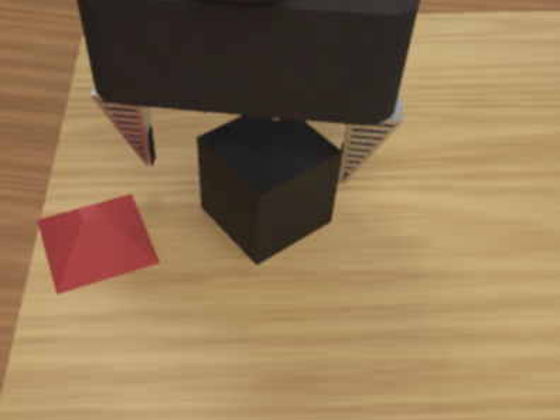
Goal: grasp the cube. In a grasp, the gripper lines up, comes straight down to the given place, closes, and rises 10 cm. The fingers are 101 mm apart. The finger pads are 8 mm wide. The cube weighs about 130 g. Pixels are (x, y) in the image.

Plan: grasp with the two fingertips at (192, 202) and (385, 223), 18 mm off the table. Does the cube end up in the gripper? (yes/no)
no
